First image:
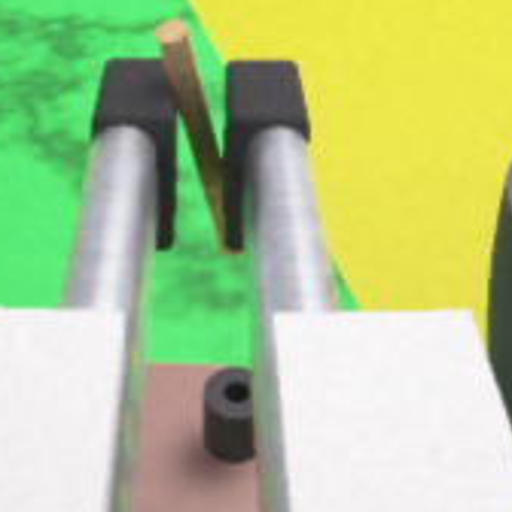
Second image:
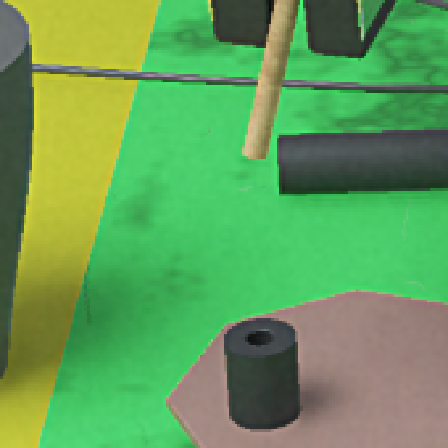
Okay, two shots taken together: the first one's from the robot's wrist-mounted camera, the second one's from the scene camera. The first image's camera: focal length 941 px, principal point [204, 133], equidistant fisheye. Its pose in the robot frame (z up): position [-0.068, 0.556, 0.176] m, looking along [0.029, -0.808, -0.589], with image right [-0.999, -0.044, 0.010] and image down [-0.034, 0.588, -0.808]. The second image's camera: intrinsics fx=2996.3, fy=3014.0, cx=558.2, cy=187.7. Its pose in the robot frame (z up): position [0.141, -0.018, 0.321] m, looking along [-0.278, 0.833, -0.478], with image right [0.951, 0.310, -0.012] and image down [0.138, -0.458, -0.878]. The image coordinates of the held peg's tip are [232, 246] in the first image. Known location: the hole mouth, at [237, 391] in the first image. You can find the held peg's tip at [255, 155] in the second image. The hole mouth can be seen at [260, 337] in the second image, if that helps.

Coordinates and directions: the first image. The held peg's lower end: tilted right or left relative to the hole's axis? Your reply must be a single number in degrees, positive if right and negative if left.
10
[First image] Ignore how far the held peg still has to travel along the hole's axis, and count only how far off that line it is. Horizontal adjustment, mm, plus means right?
2.3 mm
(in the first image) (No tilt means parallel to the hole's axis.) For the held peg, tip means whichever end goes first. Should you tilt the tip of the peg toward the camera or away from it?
toward
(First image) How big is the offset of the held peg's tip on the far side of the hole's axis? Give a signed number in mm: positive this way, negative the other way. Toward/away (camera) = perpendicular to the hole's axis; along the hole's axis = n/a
1.4
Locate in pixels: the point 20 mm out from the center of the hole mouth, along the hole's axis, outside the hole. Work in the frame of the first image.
[240, 328]
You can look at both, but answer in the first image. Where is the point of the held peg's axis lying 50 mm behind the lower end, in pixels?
[177, 53]
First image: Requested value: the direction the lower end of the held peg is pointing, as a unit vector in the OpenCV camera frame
[0.18, 0.64, 0.75]
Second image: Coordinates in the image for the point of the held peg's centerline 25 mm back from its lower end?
[282, 28]
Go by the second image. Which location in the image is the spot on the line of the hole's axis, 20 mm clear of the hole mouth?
[253, 246]
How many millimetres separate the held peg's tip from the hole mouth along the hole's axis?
40.6 mm
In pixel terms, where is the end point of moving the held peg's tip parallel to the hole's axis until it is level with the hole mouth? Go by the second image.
[267, 342]
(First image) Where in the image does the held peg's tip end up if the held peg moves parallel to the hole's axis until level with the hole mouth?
[226, 386]
